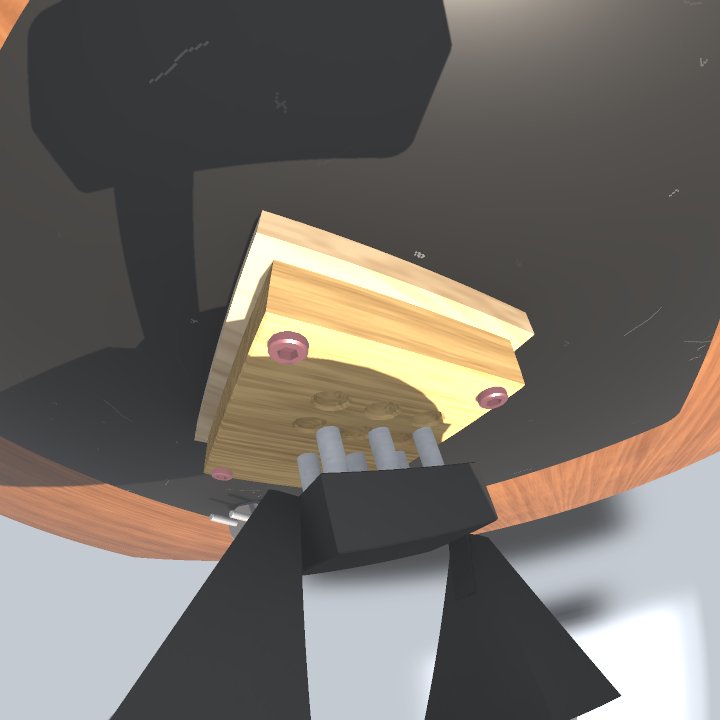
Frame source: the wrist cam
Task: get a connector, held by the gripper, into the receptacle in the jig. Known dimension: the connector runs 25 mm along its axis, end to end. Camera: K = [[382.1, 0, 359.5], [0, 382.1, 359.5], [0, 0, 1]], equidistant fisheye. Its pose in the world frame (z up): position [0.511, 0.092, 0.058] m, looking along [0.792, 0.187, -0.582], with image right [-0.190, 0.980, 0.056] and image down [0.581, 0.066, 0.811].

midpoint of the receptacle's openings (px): x=369, y=422
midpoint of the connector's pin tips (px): x=365, y=444
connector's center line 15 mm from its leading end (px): x=383, y=507
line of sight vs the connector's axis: 67 degrees
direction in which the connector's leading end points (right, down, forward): [-0.24, -0.78, 0.58]
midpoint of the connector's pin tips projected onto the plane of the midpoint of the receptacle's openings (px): x=364, y=426
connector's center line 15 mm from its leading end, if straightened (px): x=370, y=509
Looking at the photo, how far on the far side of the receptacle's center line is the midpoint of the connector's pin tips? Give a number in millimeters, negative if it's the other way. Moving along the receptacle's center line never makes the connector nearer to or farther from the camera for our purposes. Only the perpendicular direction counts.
+2
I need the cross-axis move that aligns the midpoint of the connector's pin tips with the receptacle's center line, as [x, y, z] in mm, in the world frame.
[-2.1, 0.7, 0.0]
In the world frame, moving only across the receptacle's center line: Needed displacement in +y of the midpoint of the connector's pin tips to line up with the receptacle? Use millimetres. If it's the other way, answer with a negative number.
+1
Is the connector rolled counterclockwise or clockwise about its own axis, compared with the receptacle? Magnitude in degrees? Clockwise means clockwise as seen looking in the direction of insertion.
0 degrees
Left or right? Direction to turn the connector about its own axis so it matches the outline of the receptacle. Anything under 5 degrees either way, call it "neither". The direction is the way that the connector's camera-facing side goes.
neither
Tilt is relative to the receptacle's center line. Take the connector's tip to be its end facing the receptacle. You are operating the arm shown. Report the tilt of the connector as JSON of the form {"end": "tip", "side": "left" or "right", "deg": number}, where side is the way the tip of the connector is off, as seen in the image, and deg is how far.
{"end": "tip", "side": "left", "deg": 10}
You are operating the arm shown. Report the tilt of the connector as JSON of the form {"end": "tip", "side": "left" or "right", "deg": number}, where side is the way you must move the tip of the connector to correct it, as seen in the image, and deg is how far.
{"end": "tip", "side": "right", "deg": 10}
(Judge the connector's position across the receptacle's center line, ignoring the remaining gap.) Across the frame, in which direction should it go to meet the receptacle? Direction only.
right
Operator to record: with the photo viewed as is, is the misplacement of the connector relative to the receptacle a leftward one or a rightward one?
Leftward
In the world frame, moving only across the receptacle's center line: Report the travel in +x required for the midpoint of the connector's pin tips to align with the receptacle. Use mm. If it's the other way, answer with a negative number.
-2
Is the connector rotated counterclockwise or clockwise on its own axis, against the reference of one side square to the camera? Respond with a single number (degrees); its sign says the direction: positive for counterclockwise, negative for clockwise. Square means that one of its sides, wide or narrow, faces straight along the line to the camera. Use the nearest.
-34
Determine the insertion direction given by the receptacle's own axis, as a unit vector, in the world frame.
[0.00, 0.00, -1.00]
